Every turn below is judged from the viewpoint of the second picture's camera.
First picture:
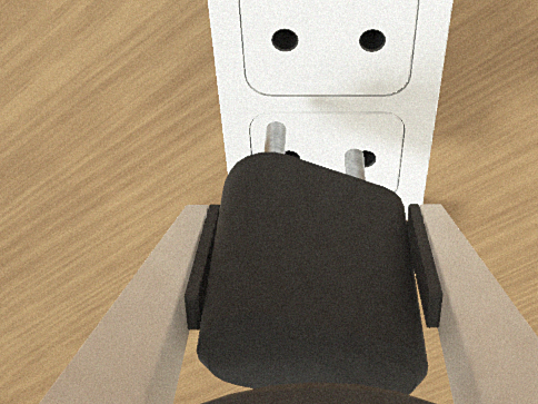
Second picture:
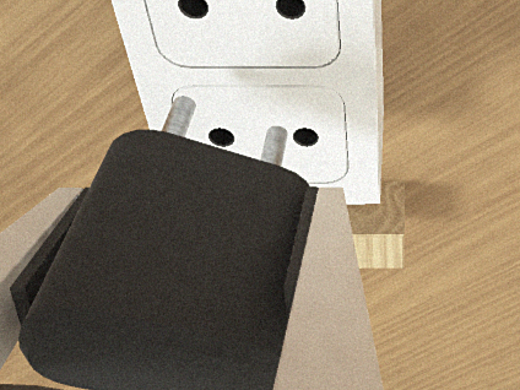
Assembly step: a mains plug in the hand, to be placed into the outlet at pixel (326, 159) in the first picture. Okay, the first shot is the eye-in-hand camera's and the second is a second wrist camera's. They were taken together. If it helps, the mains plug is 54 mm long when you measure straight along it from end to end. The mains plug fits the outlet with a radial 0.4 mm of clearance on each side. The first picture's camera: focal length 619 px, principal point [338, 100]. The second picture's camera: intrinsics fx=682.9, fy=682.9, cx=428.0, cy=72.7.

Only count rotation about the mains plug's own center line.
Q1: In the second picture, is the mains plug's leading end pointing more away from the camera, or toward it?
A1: Away
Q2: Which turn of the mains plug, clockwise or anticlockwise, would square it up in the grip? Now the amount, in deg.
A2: 24° anticlockwise
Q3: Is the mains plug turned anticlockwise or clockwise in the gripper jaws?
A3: Clockwise
